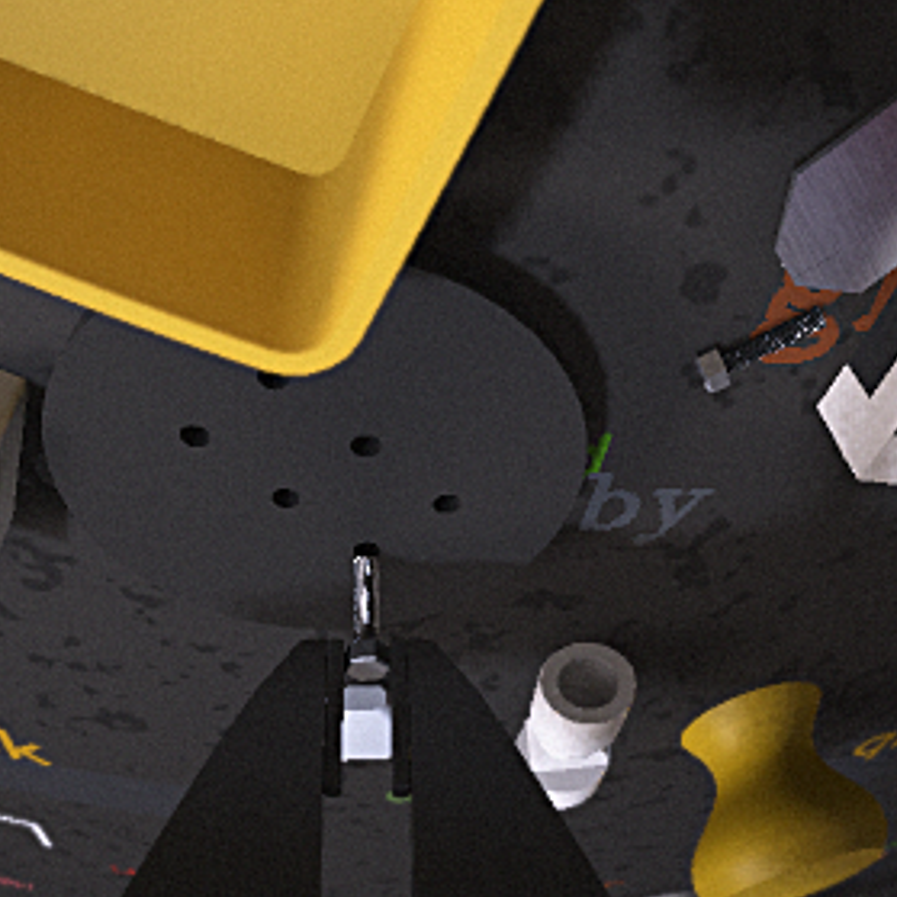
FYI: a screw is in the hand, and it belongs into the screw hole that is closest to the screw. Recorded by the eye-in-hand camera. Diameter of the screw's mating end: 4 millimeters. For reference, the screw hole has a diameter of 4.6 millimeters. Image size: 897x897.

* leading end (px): (365, 562)
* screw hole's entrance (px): (367, 550)
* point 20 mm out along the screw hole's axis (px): (366, 653)
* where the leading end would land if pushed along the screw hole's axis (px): (365, 556)
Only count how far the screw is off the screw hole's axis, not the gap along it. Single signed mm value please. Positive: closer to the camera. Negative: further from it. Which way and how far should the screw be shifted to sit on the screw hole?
1.5
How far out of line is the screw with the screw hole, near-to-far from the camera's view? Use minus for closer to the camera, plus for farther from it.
+1.5 mm
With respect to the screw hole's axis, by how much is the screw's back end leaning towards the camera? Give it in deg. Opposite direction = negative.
3
